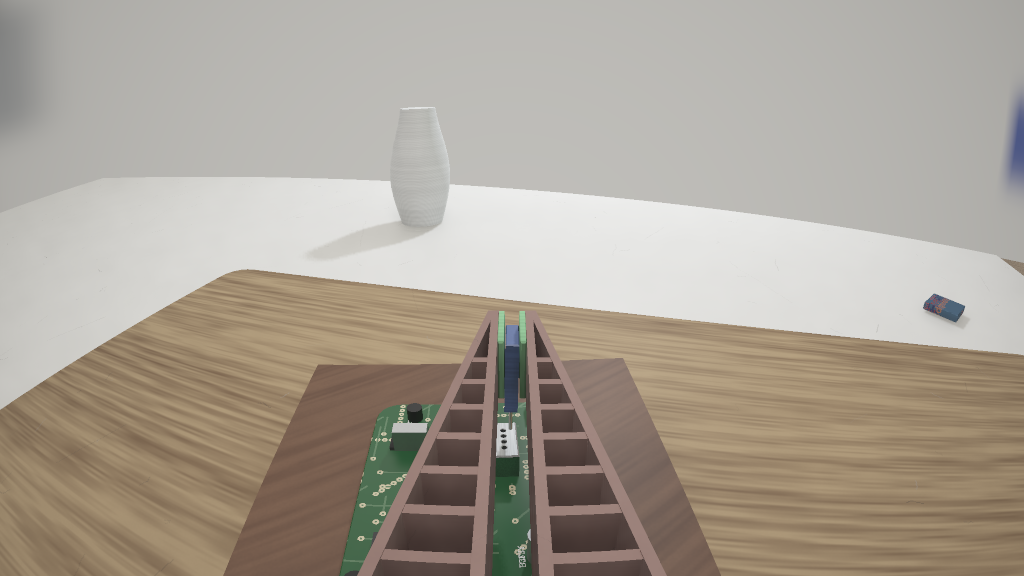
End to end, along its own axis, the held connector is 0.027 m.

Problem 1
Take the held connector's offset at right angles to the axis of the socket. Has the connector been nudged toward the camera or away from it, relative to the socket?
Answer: Away from it
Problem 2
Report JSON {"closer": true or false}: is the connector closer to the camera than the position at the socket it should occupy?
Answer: {"closer": false}
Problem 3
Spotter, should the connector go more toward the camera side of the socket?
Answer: Yes
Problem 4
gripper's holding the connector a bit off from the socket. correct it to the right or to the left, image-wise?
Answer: to the left
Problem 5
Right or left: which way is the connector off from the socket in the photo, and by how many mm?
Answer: Right, 1.9 mm
